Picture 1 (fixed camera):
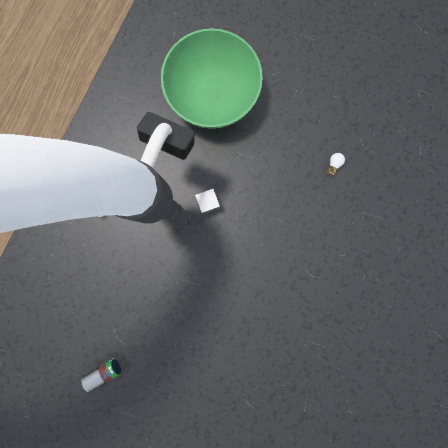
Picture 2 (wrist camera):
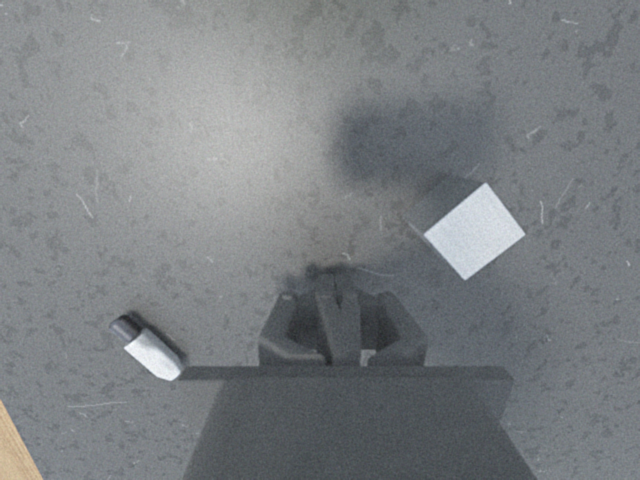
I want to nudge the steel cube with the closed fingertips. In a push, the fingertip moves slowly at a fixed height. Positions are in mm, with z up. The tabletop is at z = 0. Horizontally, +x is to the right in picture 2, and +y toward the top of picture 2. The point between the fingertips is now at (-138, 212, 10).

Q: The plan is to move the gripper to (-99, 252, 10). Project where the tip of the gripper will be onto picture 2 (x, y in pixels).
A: (422, 217)

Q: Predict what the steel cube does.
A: It slides, and turns clockwise by about 45° (seen from above).
